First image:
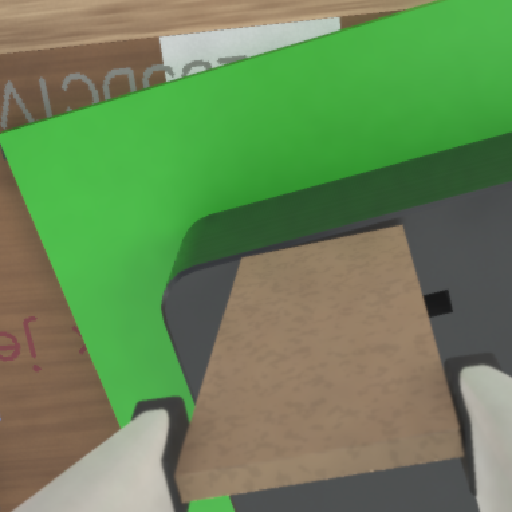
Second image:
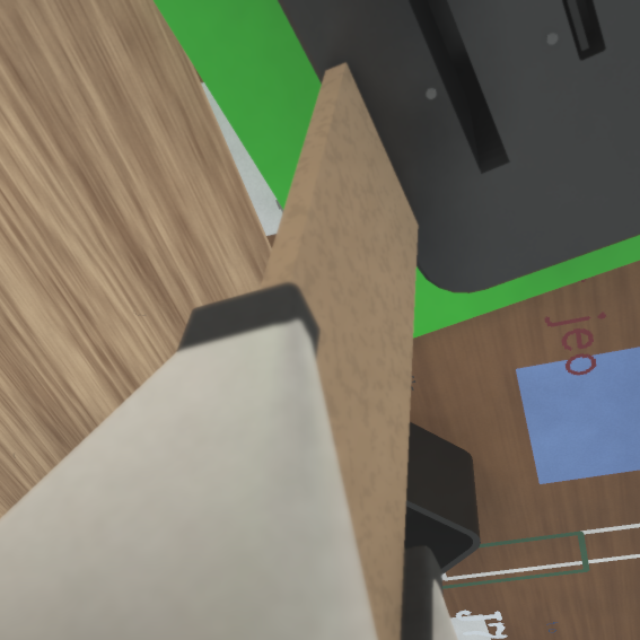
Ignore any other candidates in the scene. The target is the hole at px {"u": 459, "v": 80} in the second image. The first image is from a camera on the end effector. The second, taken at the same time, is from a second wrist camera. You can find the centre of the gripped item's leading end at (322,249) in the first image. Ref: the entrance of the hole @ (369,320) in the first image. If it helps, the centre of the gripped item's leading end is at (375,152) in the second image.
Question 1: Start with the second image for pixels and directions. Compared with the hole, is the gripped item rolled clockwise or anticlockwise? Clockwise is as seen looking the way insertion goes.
Clockwise
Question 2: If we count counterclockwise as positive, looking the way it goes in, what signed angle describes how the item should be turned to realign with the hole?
3°
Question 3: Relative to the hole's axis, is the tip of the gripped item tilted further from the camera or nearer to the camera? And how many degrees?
2° nearer
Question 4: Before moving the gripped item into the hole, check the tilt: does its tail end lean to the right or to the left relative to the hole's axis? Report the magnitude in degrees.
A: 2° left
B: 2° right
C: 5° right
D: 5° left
A
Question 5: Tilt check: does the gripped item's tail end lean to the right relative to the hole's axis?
No
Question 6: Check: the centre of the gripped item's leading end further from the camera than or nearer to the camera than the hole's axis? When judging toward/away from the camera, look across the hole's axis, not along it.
Further
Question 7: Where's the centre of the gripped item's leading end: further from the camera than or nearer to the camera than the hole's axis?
Further
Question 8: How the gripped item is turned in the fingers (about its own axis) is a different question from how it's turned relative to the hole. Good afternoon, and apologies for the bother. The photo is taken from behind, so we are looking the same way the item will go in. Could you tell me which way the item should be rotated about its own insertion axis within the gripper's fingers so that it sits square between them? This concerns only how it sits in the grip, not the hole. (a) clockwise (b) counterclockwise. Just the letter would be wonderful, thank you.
a
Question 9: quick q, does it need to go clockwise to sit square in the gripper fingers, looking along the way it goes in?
yes
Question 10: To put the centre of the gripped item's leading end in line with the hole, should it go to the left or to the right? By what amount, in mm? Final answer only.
16.8 mm right
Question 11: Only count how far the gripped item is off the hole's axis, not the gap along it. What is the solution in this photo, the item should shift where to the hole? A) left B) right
B
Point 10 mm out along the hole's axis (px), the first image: (372,338)
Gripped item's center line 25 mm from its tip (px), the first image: (321,286)
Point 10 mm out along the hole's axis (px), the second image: (463,100)
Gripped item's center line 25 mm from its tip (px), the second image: (365,220)
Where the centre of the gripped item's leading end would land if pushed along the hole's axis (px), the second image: (375,151)
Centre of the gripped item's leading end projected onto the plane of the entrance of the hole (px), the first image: (322,248)
